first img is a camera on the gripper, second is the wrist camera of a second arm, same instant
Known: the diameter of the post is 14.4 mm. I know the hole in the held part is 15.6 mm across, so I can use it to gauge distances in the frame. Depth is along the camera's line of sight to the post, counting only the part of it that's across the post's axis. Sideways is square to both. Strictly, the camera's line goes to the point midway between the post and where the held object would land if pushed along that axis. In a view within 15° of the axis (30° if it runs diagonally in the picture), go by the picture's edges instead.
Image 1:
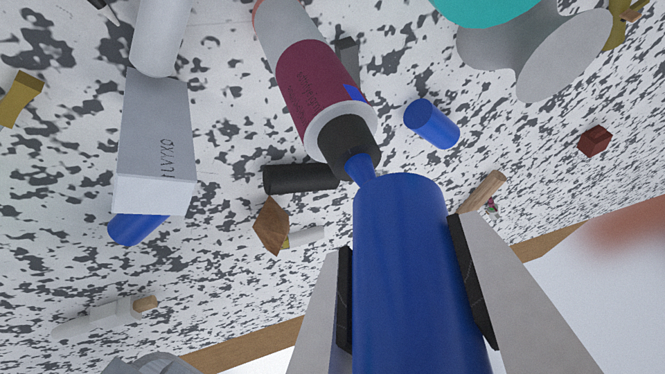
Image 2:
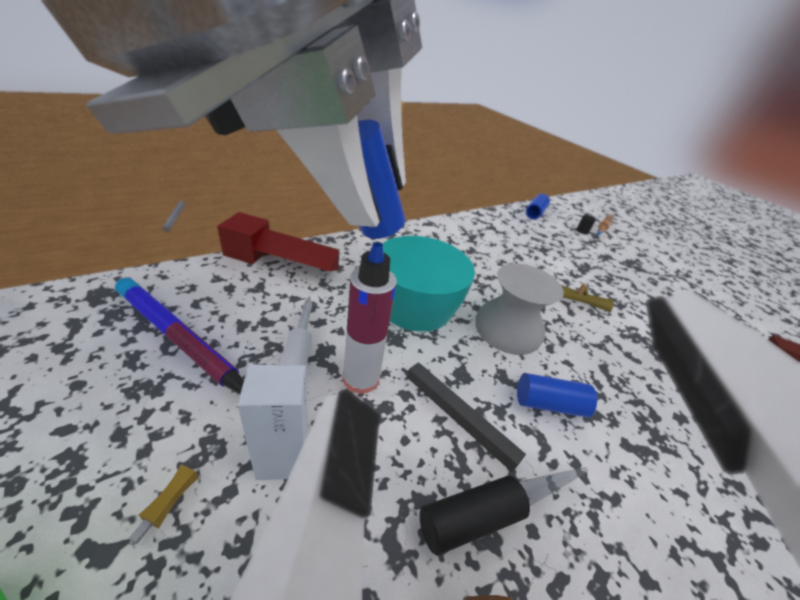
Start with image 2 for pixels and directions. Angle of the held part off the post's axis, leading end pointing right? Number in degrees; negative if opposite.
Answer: 22

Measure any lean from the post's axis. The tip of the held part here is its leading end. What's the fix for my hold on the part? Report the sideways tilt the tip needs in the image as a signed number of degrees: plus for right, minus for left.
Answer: -22°

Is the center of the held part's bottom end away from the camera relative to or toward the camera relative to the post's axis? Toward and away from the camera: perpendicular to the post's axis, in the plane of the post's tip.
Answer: Away

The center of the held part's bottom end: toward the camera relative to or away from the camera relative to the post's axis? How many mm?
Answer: Away, 3.1 mm

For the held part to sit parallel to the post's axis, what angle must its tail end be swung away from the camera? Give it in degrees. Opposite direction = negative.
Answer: 9

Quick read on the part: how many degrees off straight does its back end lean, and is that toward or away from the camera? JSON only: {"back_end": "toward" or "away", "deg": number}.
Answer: {"back_end": "toward", "deg": 9}

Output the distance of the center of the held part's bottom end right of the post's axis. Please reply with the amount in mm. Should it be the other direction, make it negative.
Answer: 1.3

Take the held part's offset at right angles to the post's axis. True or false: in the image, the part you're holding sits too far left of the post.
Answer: False
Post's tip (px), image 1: (369, 185)
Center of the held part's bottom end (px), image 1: (397, 204)
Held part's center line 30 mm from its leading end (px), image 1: (416, 353)
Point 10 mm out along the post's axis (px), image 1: (388, 219)
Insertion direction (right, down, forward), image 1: [-0.33, -0.74, 0.58]
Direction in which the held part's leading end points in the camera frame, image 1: [0.05, -0.71, 0.71]
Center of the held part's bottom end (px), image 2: (383, 224)
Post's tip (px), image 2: (377, 244)
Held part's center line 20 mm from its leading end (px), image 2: (369, 182)
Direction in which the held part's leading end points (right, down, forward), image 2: [0.23, 0.66, 0.72]
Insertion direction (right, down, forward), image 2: [-0.14, 0.76, 0.63]
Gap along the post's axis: 8.0 mm
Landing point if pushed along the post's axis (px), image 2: (381, 241)
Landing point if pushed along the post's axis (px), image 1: (381, 177)

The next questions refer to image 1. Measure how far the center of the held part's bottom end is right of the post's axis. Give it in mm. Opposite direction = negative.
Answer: 3.3

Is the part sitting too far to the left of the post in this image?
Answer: No
